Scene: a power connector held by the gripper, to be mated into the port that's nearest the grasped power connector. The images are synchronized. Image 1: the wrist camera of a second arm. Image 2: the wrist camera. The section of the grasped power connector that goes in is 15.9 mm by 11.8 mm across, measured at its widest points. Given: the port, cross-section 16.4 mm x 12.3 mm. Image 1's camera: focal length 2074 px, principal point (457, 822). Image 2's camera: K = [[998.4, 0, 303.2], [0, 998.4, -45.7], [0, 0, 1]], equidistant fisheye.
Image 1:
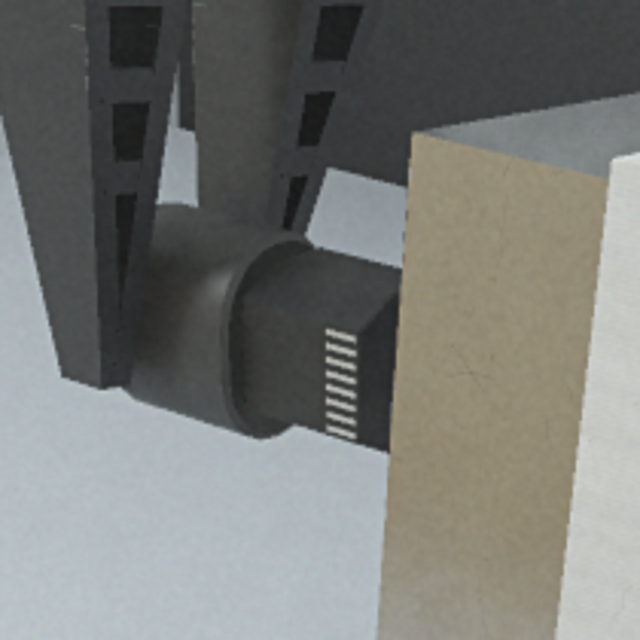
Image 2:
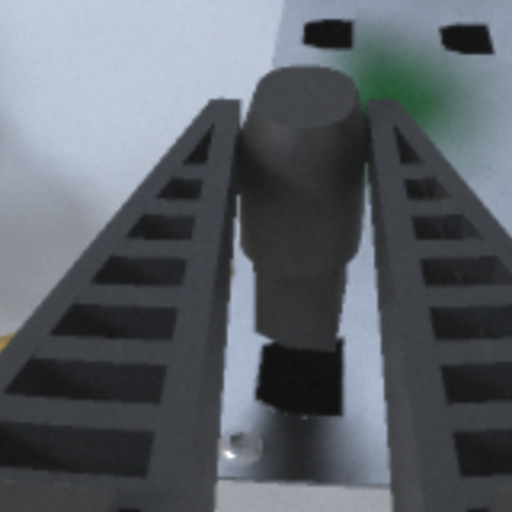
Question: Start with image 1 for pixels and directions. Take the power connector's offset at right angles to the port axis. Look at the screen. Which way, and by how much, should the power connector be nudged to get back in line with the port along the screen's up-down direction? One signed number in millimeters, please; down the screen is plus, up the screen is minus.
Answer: -4 mm

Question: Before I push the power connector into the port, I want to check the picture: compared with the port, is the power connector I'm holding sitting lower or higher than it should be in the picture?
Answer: lower

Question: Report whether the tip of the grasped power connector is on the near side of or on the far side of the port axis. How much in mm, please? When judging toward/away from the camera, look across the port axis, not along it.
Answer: 1 mm to the far side

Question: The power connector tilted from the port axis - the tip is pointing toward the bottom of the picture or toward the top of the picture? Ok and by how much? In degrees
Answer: 0.9° up
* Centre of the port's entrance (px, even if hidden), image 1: (476, 349)
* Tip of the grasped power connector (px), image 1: (398, 373)
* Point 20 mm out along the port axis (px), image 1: (312, 300)
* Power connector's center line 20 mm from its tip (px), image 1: (242, 327)
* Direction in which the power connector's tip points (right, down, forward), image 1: [0.80, 0.34, -0.50]
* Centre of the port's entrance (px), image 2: (300, 374)
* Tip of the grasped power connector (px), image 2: (301, 312)
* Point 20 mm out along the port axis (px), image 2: (302, 274)
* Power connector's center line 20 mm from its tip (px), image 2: (302, 203)
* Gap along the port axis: 9 mm
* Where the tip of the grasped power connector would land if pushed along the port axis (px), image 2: (300, 353)
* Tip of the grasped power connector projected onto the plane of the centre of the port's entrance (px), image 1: (470, 395)

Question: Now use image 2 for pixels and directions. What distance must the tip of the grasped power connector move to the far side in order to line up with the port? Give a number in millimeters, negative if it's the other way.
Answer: -4

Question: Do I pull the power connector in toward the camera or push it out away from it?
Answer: Pull it in toward the camera, 4 mm.
